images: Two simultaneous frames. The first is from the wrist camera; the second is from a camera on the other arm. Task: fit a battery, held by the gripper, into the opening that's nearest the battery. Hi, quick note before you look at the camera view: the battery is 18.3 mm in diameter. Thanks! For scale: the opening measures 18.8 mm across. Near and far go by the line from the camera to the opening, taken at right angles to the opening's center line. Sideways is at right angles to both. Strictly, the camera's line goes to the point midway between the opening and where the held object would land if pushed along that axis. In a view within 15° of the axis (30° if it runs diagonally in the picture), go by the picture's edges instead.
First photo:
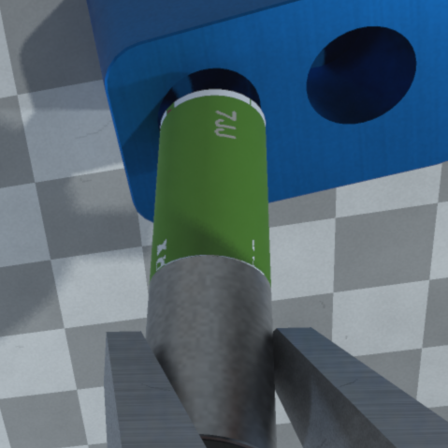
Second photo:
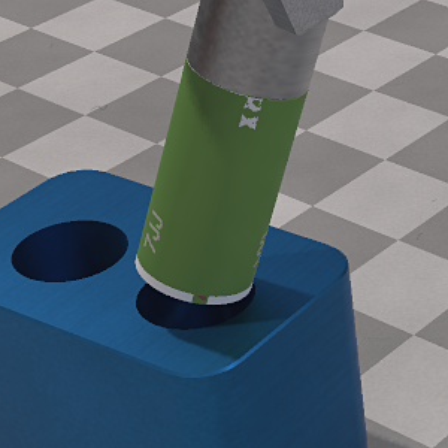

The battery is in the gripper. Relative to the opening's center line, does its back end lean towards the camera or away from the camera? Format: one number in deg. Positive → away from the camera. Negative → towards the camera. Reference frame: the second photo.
1.1

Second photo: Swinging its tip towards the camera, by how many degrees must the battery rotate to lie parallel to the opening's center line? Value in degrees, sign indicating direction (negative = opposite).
-1.1

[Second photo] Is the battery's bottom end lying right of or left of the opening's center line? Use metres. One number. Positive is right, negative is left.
0.0002

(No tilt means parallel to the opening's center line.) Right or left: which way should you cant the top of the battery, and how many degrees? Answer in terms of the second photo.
Left, 20.6 degrees

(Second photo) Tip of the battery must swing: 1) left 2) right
2
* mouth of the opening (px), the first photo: [208, 115]
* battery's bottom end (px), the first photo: [212, 125]
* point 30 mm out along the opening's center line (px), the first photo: [245, 199]
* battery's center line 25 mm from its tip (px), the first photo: [210, 233]
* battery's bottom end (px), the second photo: [193, 274]
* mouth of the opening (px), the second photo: [196, 295]
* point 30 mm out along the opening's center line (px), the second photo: [167, 131]
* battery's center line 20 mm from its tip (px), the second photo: [223, 165]
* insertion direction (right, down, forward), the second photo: [-0.01, 0.82, 0.57]
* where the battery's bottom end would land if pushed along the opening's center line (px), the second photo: [197, 295]
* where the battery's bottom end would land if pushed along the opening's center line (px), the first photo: [207, 116]

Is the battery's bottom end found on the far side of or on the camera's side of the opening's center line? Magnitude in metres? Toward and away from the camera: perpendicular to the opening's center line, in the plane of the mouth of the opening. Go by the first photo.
0.0000 m
